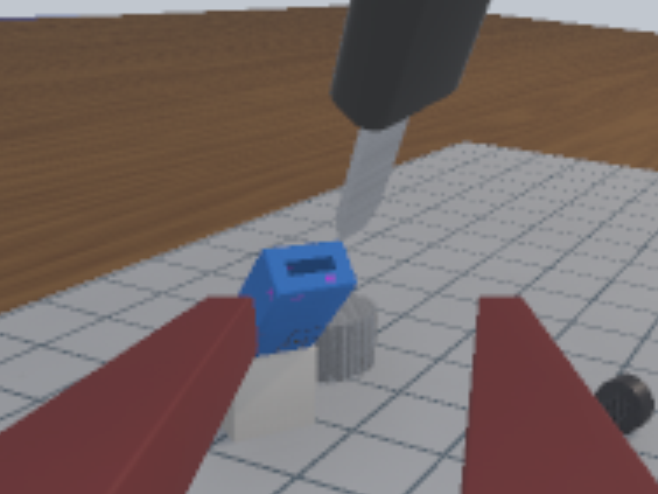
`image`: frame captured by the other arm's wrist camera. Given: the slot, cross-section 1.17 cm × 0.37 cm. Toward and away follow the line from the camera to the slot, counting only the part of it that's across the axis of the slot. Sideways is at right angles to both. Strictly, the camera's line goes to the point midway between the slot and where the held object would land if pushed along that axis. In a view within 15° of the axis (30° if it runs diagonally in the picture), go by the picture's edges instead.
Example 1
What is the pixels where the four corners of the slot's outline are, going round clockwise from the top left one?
(284, 261), (332, 255), (337, 269), (289, 276)
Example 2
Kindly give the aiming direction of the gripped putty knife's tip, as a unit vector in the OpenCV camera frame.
[-0.30, 0.54, 0.79]
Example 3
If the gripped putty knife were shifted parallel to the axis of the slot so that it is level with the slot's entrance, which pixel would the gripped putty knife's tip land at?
(313, 290)
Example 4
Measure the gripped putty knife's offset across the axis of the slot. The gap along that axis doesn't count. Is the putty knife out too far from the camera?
No
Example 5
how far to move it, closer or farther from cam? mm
farther, 5.3 mm
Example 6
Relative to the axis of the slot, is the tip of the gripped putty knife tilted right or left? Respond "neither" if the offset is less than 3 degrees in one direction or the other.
right
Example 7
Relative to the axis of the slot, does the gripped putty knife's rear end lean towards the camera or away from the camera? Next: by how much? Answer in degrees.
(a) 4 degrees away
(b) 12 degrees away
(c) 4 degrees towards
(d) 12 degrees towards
c
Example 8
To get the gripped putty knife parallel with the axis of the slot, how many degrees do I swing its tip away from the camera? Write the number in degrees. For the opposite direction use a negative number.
-4
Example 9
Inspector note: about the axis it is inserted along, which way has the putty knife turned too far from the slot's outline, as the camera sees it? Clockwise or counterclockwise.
counterclockwise
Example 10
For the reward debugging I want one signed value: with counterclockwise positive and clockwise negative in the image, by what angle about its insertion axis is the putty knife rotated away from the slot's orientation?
21°
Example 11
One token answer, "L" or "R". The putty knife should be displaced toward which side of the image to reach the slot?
L
